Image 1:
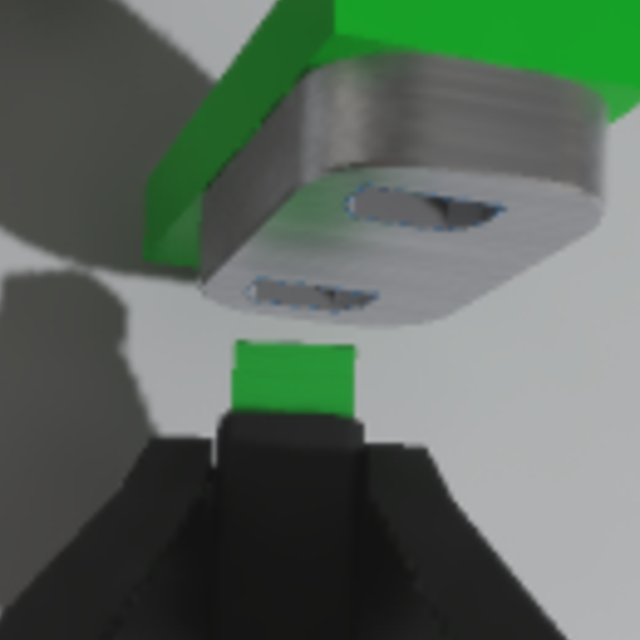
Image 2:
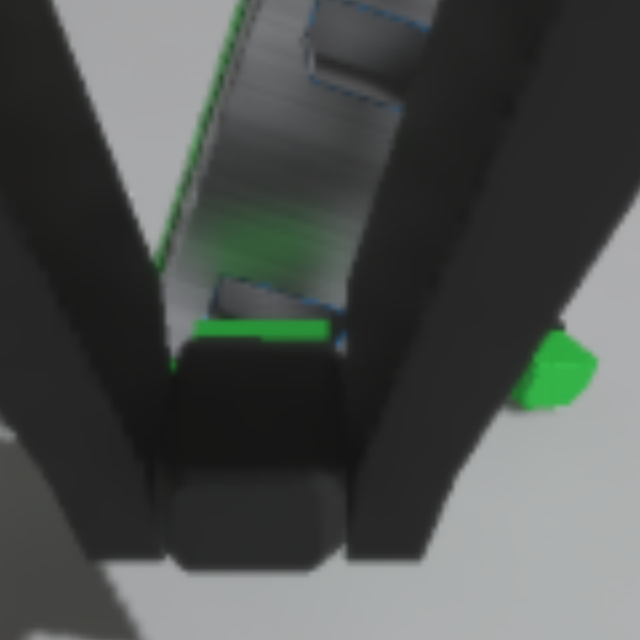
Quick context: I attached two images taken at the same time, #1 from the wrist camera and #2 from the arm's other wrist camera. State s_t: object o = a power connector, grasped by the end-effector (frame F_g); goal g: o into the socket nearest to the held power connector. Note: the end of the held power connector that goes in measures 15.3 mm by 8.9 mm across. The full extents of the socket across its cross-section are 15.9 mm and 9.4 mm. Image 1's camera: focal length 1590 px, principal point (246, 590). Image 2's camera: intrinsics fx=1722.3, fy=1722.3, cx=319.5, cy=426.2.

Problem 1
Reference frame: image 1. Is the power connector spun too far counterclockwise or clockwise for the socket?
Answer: Counterclockwise
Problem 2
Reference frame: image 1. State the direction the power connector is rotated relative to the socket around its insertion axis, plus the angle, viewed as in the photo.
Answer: counterclockwise, 18°
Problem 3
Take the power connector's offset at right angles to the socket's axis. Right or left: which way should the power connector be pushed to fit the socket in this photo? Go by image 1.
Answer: It should be pushed to the right.
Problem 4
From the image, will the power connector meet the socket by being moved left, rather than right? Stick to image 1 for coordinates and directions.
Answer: No
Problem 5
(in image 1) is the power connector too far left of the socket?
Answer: yes
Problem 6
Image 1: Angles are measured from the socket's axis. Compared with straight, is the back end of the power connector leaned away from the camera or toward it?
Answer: Toward the camera
